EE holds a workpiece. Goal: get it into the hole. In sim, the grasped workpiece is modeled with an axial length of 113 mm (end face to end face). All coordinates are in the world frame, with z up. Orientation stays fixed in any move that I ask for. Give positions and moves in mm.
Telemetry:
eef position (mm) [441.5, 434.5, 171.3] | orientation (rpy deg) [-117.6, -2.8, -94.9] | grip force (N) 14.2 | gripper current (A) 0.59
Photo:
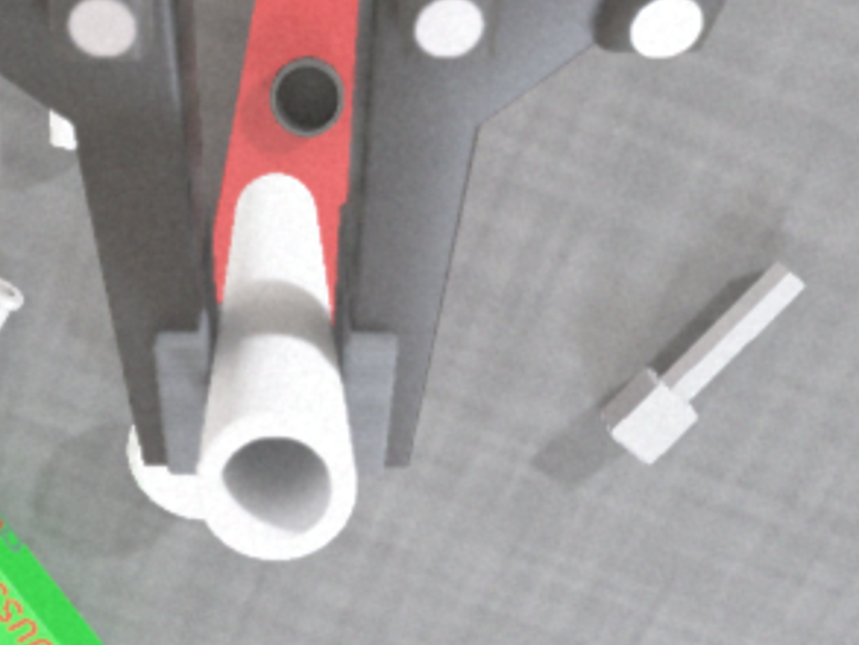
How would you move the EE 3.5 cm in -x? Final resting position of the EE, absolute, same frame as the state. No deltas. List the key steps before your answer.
Now at [441.5, 434.5, 171.3]
Move by [-35.0, 0.0, 0.0]
x: 441.5 - 35.0 = 406.5
y: 434.5 + 0.0 = 434.5
z: 171.3 + 0.0 = 171.3
Final answer: [406.5, 434.5, 171.3]
